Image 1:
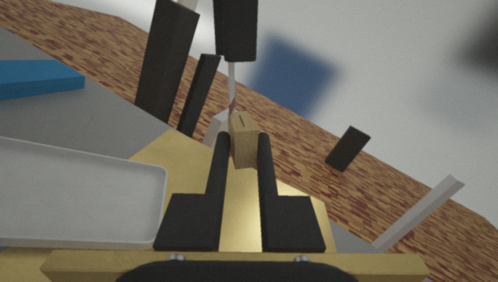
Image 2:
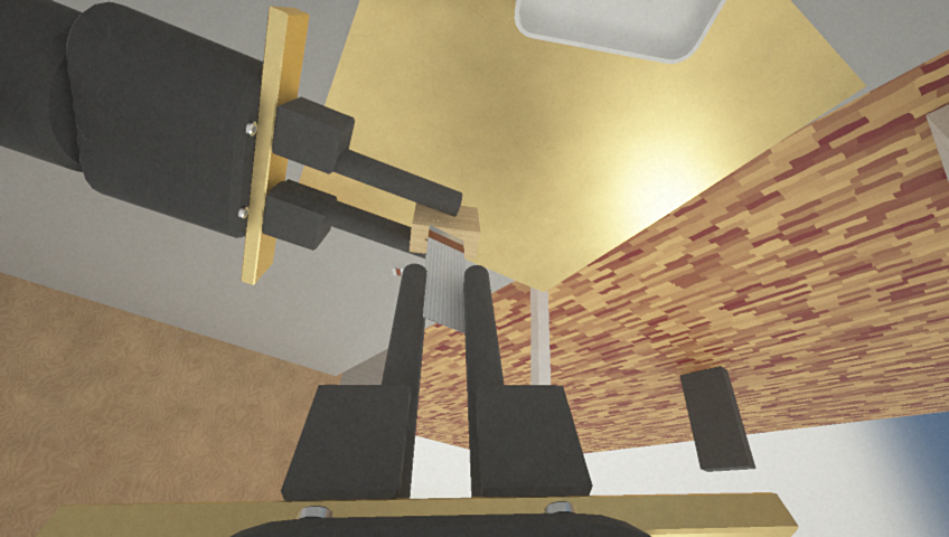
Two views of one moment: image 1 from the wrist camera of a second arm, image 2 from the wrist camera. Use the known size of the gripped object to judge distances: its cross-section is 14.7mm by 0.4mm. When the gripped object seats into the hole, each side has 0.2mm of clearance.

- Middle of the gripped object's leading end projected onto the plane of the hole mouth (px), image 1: (232, 121)
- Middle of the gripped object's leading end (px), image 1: (232, 117)
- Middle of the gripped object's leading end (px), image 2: (446, 233)
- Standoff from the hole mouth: 2.2 mm
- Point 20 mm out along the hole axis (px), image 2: (443, 269)
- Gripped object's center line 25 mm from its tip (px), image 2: (445, 267)
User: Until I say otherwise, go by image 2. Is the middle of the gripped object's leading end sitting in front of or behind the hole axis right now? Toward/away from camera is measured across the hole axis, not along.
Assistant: In front
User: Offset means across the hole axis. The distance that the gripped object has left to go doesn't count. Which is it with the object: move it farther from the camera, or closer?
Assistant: Move it farther from the camera, 5.1 mm.
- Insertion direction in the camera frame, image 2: [-0.05, -0.54, 0.84]
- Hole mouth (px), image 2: (444, 242)
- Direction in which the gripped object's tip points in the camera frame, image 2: [-0.05, -0.54, 0.84]
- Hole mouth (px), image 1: (241, 120)
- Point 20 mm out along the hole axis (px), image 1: (241, 85)
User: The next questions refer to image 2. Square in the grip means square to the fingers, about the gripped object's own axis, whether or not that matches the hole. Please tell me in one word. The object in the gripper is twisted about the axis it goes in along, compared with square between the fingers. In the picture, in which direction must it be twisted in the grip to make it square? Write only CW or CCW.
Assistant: CCW
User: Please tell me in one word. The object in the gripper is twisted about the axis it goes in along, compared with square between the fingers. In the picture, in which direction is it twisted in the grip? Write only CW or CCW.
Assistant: CW
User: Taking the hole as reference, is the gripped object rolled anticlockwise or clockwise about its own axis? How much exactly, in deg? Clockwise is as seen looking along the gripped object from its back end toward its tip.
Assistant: 20 deg clockwise
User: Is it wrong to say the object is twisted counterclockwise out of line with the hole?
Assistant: Yes
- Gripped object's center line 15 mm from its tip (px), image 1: (232, 91)
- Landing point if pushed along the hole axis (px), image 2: (446, 230)
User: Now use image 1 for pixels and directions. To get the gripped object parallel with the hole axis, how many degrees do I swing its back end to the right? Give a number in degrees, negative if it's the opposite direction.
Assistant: 0
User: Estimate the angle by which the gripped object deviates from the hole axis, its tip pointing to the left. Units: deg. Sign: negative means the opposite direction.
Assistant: 0
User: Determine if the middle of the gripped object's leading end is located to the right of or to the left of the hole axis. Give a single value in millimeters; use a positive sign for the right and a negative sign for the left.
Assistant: -5.1
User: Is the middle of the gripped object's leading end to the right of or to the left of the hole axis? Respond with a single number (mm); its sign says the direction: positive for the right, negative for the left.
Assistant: -5.1
